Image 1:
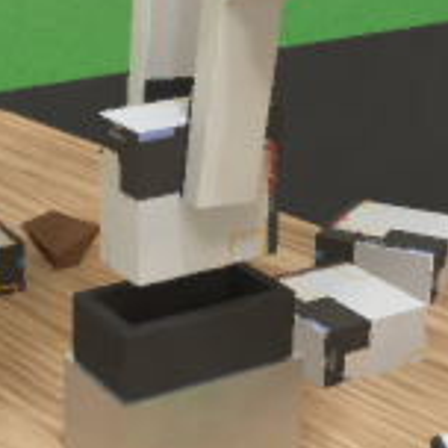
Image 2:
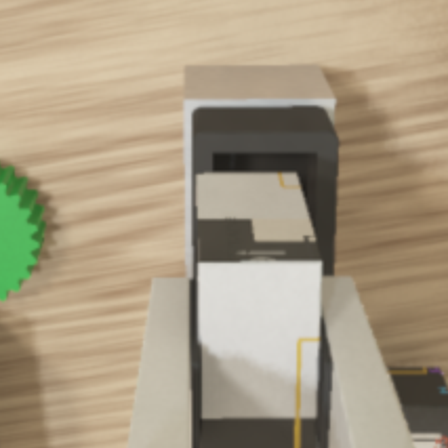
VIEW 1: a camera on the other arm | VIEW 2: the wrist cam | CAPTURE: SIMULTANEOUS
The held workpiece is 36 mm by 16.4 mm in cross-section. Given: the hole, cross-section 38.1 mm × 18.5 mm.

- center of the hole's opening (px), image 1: (183, 292)
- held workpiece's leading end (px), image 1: (189, 257)
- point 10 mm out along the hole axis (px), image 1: (183, 252)
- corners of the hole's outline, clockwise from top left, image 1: (90, 295), (229, 262), (275, 289), (131, 326)
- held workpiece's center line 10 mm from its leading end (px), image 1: (189, 215)
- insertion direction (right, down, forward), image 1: [0.03, 0.93, 0.36]
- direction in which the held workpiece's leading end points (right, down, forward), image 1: [0.03, 0.93, 0.36]
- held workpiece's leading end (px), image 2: (245, 272)
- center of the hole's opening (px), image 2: (263, 252)
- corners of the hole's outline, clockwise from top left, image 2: (212, 152), (317, 152), (312, 345), (212, 346)
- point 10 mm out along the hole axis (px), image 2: (267, 276)
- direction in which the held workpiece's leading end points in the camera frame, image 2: [0.01, -0.29, 0.96]
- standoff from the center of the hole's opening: 10 mm
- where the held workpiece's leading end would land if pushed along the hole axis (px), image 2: (242, 247)
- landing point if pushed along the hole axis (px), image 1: (188, 299)
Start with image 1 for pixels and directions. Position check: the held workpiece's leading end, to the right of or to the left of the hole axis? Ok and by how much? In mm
1 mm right
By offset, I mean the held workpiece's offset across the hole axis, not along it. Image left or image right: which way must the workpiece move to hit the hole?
Image left
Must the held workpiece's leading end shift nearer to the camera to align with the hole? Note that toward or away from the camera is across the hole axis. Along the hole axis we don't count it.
no
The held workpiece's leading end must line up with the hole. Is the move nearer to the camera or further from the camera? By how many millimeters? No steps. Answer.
4 mm further
